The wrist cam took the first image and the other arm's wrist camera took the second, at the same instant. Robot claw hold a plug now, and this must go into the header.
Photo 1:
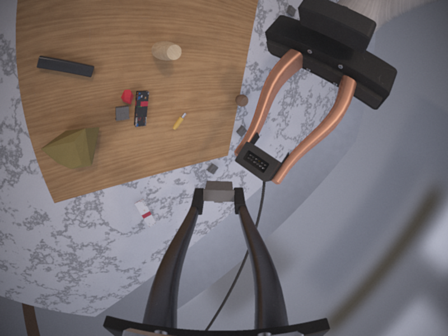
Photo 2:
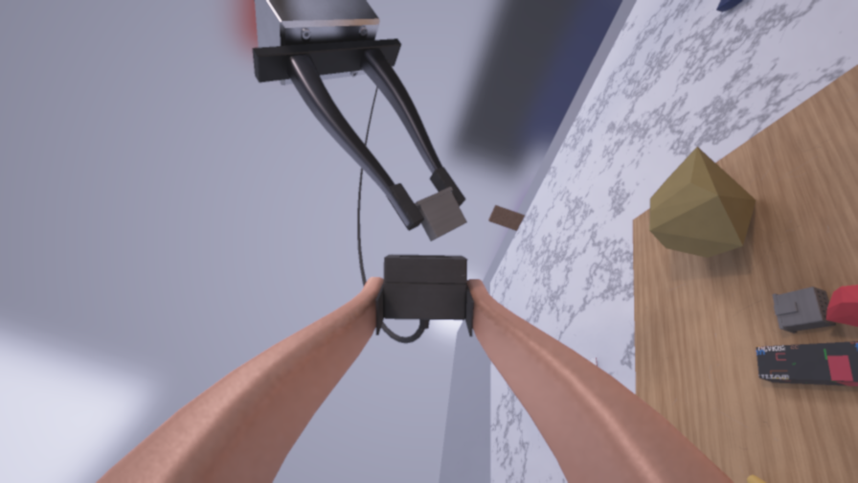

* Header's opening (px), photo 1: (255, 161)
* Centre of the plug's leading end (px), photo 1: (219, 185)
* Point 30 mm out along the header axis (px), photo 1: (244, 159)
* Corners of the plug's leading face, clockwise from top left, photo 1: (206, 180), (232, 181), (231, 190), (206, 190)
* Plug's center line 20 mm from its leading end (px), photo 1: (218, 195)
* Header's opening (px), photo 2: (425, 256)
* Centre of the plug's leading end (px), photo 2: (449, 232)
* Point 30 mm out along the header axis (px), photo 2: (427, 184)
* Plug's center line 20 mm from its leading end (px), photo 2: (431, 197)
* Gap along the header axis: 10.5 mm
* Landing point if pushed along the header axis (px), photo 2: (448, 252)
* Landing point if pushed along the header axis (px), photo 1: (224, 185)

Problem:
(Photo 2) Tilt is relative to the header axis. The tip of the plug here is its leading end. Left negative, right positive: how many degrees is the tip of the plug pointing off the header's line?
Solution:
29°

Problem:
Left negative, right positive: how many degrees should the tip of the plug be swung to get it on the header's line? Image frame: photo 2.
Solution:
-29°

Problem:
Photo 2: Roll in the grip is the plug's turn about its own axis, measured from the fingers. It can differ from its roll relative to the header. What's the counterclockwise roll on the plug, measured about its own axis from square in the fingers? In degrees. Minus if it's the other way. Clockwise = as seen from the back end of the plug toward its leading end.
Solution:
-3

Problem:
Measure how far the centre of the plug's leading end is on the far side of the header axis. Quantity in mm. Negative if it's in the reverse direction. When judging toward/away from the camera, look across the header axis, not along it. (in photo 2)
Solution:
32.8

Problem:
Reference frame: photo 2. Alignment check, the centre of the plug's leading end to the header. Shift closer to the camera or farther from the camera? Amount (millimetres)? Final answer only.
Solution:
Closer, 32.8 mm

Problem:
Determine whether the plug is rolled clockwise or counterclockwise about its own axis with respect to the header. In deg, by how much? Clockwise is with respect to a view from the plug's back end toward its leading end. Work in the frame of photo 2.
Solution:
Counterclockwise, 29°
